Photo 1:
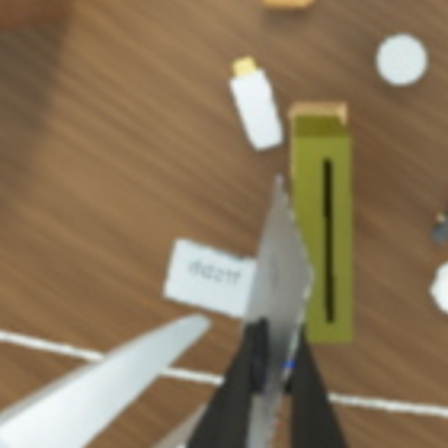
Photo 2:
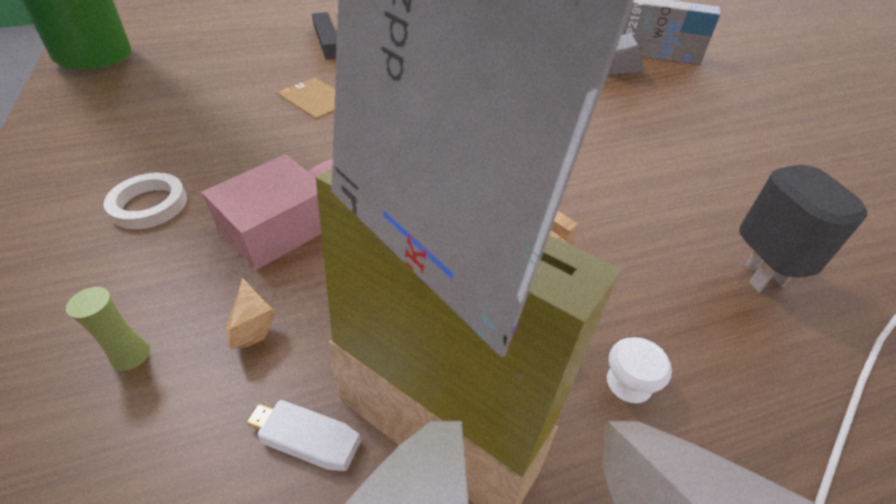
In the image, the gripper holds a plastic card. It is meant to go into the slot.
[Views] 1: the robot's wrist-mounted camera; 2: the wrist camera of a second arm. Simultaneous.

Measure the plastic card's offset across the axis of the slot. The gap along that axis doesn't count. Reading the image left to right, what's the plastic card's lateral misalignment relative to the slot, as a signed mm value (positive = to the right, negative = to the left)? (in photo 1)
-23 mm
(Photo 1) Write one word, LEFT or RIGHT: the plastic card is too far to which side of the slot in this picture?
LEFT
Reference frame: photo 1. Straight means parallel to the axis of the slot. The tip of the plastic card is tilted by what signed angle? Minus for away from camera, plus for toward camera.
+2°
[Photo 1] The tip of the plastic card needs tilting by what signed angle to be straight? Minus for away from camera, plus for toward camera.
-2°
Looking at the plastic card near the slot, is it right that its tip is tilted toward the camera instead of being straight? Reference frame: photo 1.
Yes
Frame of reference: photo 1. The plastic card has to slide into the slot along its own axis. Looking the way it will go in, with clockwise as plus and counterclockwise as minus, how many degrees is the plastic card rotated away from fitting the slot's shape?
+15°
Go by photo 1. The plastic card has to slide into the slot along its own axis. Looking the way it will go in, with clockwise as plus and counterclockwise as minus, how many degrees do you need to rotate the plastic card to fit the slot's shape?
-15°
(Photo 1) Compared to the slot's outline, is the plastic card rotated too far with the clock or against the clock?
with
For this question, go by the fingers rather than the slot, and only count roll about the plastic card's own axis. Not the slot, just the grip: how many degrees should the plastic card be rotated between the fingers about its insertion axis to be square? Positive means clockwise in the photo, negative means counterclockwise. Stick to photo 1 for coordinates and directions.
-14°
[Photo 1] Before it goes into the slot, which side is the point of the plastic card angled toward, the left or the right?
It's angled toward the left.
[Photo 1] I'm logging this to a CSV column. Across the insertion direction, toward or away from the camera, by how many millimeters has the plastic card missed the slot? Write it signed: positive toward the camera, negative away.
-3
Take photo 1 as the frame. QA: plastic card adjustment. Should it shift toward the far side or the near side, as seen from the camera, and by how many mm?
Near side, 3 mm
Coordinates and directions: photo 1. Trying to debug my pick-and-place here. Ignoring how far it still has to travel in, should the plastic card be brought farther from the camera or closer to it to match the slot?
Closer
